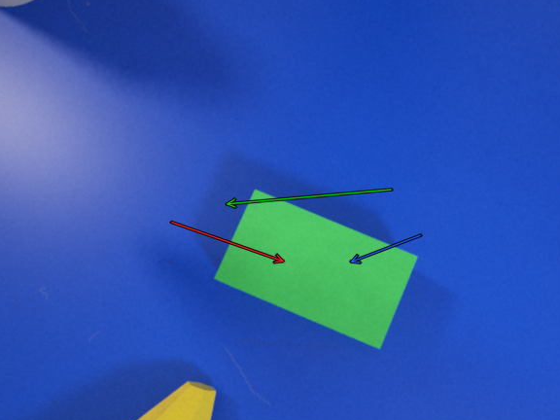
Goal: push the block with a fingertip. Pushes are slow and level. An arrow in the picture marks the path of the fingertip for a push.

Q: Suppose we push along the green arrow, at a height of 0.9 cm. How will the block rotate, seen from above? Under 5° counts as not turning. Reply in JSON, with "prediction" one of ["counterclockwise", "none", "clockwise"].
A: {"prediction": "counterclockwise"}
